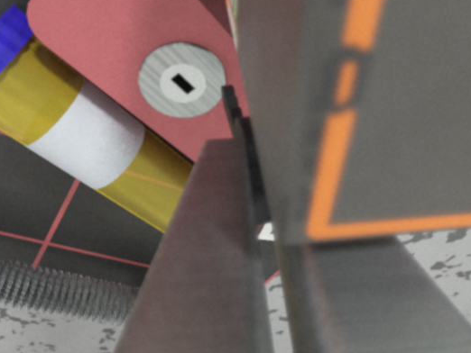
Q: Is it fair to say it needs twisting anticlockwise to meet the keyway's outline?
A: Yes

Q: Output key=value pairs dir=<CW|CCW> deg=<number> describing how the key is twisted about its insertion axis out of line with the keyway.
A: dir=CW deg=37

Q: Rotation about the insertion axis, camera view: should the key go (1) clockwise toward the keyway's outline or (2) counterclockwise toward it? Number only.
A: 2

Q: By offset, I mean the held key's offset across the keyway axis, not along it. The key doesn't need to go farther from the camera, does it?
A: Yes, it does.

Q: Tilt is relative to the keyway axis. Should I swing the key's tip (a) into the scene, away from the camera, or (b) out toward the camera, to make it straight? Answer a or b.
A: b

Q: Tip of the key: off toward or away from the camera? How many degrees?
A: Away, 4°

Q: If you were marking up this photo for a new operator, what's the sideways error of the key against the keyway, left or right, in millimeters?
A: Right, 11.0 mm

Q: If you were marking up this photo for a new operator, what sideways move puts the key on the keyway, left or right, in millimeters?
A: Left, 11.0 mm

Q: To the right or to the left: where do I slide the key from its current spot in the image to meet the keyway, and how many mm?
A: To the left, 11.0 mm

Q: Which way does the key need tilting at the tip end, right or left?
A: Right

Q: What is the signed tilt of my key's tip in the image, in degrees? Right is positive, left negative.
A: -4°
